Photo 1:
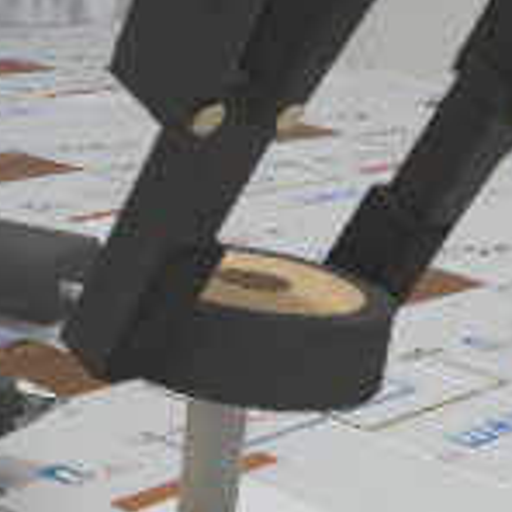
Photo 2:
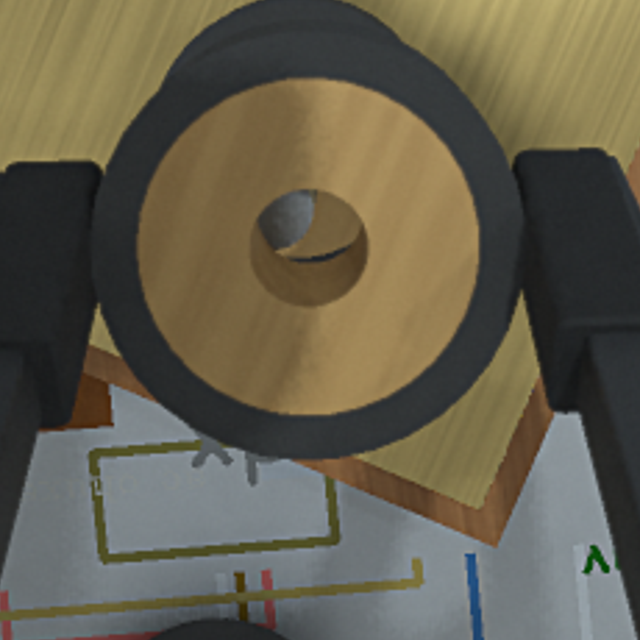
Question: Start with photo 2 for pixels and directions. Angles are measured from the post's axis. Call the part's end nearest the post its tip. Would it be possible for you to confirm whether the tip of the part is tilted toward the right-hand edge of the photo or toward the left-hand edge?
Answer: It is tilted toward the left-hand edge.
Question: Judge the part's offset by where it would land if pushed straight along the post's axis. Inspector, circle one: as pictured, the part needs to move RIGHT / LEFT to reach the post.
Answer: Left
